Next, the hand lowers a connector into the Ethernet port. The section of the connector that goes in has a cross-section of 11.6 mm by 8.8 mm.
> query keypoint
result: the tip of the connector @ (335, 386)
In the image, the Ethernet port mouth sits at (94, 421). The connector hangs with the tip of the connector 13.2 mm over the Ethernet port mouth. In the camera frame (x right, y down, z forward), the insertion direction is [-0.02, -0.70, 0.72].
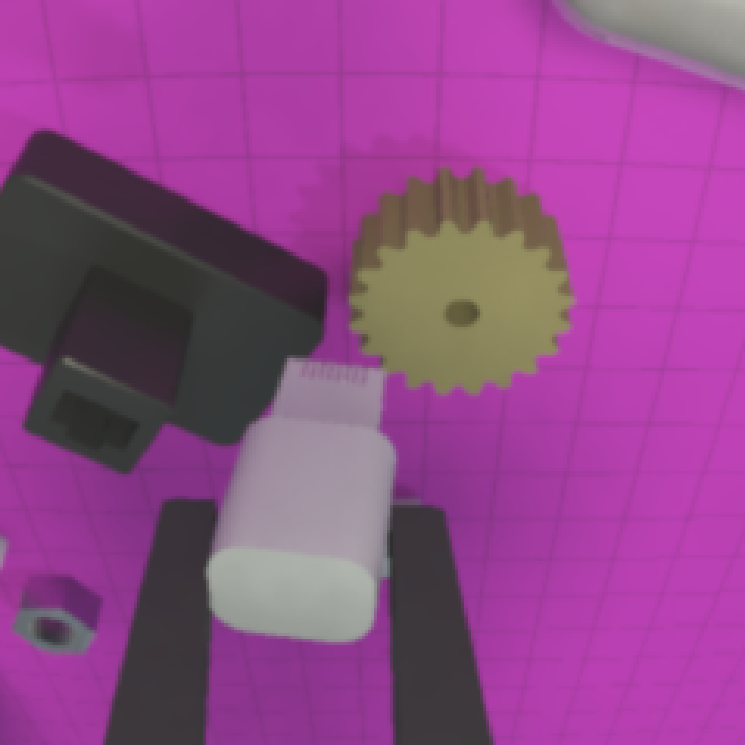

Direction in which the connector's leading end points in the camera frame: [0.04, -0.55, 0.83]
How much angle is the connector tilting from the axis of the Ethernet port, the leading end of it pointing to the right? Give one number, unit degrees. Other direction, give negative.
6
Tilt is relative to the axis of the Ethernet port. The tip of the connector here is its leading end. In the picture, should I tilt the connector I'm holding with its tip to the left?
Yes
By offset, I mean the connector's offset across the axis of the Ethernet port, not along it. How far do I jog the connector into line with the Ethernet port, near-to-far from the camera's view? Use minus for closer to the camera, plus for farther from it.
+29 mm
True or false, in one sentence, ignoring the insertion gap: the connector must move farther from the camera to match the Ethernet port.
True, it must move farther from the camera.
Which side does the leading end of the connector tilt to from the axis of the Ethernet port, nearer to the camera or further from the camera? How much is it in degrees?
Further, 9°
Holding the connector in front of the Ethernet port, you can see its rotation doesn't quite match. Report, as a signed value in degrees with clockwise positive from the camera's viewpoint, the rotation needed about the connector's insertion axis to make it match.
+29 degrees
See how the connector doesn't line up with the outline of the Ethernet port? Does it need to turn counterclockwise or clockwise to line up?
clockwise
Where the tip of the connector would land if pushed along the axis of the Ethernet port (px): (340, 315)
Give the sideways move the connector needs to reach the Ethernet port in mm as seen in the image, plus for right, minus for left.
-30 mm
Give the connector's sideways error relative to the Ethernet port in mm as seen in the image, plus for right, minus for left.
+30 mm
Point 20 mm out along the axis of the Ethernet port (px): (64, 527)
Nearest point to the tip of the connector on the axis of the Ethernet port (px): (75, 489)
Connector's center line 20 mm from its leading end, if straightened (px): (326, 516)
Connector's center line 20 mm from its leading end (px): (312, 491)
